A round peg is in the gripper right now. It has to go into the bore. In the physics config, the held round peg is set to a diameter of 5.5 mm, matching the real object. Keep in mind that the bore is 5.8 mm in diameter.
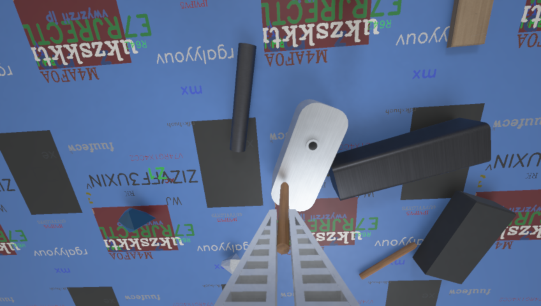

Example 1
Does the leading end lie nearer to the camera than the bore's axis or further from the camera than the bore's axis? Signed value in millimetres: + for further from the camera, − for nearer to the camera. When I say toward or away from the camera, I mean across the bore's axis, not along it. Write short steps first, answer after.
Leading end at [284, 184], bore at [312, 145]
Gap along the axis ≈ 1.9 mm
Pushed straight in, it lands at [284, 182]
Its miss has a component of 29.5 px further from the camera
Scale that way ≈ 1.42 px/mm
Offset = 29.5 / 1.42 = 20.8 mm
Final answer: +20.8
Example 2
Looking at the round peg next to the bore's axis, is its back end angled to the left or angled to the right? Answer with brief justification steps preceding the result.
Leading end at [284, 184]
50 mm back along its center line: [283, 233]
If it were straight, that would be at [287, 233]
The difference has a component of 4.4 px to the left
At about 2.21 px/mm, that's 4.4 / 2.21 = 2.0 mm
Its back end leans asin(2.0 / 50) = 2° that way, so its leading end points to the right
Final answer: Left
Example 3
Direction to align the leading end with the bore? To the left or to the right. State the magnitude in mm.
23.6 mm right
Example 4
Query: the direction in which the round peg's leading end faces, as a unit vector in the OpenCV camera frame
[0.07, -0.32, 0.94]
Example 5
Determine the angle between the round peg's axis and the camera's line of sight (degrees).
26
